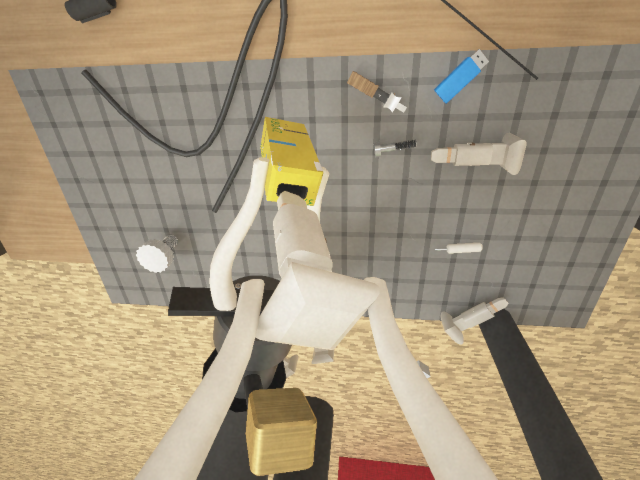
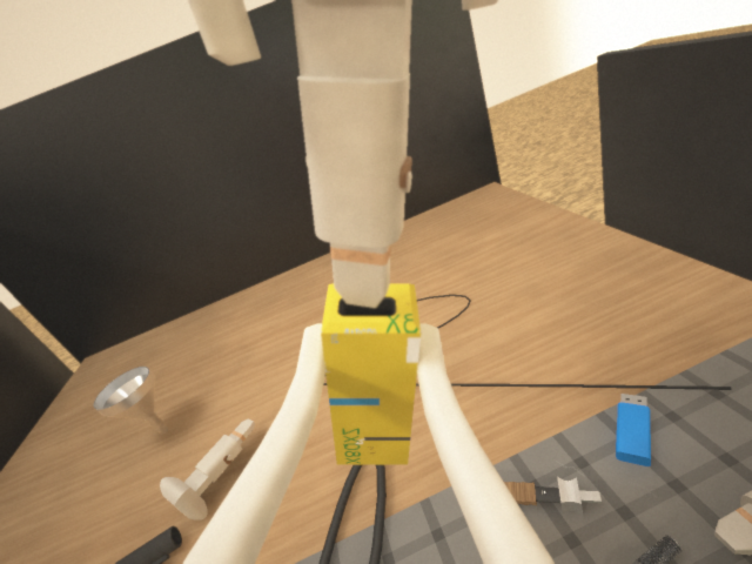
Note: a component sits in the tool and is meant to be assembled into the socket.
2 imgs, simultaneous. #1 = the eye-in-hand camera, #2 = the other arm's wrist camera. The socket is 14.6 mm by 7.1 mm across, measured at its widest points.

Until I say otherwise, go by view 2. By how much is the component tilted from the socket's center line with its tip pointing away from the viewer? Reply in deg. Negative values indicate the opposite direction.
-1.1
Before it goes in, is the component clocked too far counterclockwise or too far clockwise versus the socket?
clockwise
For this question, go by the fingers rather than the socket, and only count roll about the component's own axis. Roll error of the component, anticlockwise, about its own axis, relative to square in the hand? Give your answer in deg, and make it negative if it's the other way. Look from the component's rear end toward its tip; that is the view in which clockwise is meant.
-28.2
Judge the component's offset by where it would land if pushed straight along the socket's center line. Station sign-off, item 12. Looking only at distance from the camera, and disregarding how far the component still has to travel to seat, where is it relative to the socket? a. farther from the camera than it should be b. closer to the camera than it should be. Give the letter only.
b
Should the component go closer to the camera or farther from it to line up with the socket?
Farther
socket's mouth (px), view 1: [292, 191]
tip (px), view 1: [290, 196]
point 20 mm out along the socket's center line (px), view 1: [297, 214]
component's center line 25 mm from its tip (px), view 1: [296, 225]
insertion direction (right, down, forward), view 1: [-0.18, -0.64, 0.75]
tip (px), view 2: [362, 301]
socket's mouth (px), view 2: [367, 306]
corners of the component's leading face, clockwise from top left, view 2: [349, 294], [379, 299], [376, 308], [345, 303]
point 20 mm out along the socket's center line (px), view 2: [365, 242]
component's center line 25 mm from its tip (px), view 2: [359, 214]
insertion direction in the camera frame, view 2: [0.00, 0.80, 0.60]
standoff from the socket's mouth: 3 mm
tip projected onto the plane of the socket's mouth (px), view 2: [362, 309]
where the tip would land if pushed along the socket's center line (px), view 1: [289, 193]
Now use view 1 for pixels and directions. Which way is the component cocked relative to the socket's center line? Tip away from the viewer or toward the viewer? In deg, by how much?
1.1° away
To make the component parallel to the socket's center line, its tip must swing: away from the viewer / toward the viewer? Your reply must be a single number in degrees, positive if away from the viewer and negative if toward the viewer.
-1.1
